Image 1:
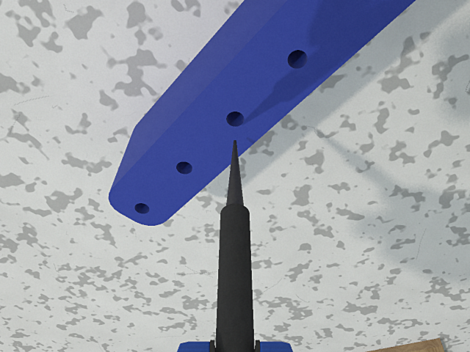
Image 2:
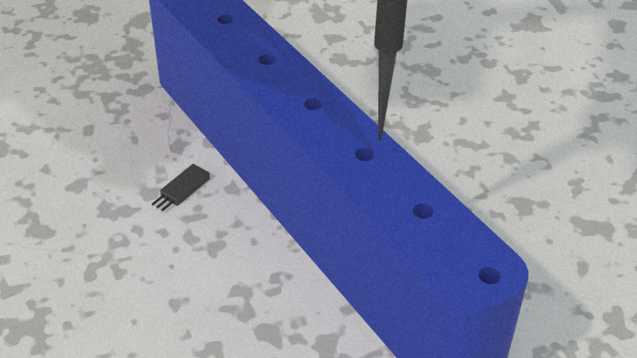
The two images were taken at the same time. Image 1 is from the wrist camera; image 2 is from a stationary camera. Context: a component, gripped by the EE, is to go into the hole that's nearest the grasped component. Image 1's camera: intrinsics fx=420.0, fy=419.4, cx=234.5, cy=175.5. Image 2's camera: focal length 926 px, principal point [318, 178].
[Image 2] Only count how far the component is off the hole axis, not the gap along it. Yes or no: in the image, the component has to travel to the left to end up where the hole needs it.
Yes
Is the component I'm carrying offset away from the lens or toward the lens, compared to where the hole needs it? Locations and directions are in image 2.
It's offset toward the lens.
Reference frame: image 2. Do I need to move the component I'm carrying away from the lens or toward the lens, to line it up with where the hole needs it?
I need to move it away from the lens.
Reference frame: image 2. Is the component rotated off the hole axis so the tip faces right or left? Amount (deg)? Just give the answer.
0°
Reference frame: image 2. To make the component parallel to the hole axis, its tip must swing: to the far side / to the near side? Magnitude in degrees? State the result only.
Far side, 2°
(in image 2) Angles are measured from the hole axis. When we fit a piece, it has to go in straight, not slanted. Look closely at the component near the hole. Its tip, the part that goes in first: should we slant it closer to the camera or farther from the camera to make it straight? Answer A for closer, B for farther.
B
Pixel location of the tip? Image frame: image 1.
[235, 141]
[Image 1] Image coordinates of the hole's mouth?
[235, 119]
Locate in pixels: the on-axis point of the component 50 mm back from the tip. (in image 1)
[235, 250]
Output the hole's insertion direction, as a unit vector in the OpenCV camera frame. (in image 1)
[0.03, -0.64, 0.77]
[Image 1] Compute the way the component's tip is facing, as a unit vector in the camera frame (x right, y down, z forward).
[0.00, -0.64, 0.76]
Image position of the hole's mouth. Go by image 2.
[364, 154]
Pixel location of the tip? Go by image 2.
[379, 139]
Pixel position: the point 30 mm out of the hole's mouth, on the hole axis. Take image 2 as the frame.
[369, 81]
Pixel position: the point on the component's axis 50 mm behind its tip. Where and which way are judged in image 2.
[391, 4]
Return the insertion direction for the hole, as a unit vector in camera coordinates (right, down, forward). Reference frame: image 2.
[-0.01, 0.72, 0.69]
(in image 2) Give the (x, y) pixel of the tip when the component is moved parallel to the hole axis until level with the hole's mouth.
[378, 156]
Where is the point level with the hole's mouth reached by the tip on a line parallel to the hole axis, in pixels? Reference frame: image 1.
[235, 129]
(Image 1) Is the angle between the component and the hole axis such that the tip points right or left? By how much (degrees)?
Left, 2°
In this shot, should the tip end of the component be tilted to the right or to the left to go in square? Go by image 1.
It should be tilted to the right.
